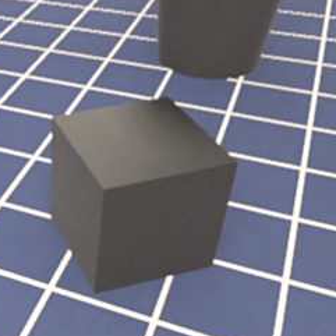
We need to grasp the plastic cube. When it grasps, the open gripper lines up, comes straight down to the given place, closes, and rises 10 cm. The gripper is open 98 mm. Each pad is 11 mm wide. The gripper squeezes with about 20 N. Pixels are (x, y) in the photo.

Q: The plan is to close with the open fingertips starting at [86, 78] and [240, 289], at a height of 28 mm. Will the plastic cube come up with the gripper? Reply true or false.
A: true
